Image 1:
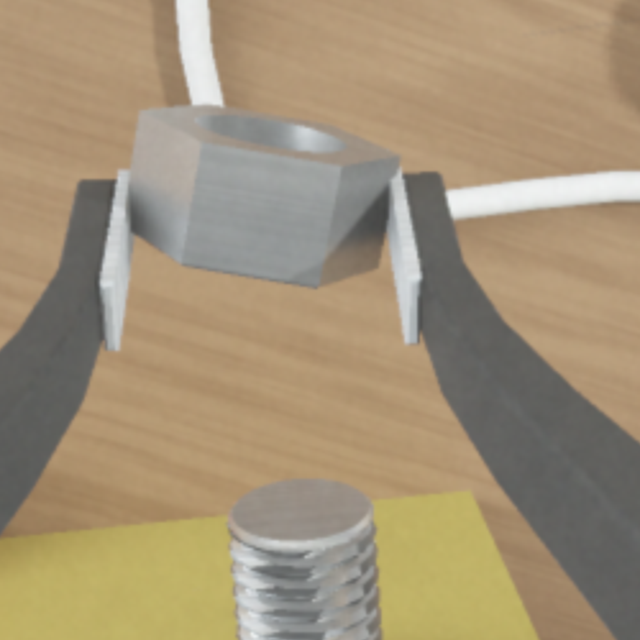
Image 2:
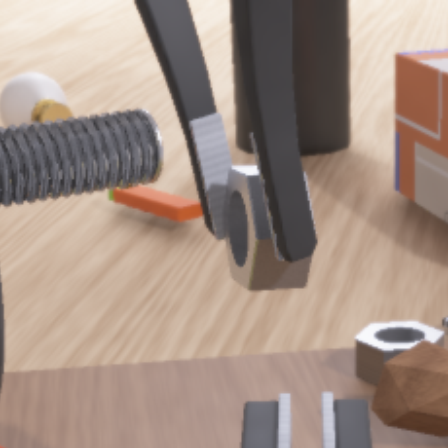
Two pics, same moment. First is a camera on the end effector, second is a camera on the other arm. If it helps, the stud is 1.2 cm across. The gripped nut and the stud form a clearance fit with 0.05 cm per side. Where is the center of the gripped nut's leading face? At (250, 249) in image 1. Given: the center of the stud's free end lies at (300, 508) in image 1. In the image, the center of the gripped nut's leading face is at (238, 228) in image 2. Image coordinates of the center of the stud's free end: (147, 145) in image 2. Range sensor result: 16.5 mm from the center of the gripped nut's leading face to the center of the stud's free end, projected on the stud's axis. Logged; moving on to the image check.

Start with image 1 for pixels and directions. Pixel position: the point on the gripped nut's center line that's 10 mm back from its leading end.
(270, 135)
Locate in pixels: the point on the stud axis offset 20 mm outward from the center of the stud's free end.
(283, 268)
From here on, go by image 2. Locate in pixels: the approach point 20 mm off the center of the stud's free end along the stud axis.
(257, 129)
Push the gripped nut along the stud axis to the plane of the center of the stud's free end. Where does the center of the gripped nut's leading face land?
(150, 245)
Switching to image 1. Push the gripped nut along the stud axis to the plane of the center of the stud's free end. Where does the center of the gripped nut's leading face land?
(264, 427)
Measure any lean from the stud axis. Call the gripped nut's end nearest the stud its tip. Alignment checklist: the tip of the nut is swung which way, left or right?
left
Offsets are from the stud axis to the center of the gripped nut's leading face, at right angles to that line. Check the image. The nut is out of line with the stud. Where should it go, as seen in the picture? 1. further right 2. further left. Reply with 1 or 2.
1
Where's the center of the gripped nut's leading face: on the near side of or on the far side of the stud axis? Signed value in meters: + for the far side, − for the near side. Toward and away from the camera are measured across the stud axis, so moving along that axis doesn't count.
0.016
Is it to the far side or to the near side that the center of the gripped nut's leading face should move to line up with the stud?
near side
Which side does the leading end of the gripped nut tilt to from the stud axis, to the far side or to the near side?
near side
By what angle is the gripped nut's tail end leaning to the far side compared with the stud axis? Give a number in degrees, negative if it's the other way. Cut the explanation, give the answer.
3.7
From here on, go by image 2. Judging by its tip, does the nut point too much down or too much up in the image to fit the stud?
up
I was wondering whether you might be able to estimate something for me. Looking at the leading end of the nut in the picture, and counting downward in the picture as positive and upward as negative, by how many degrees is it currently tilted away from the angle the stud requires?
-6.4°
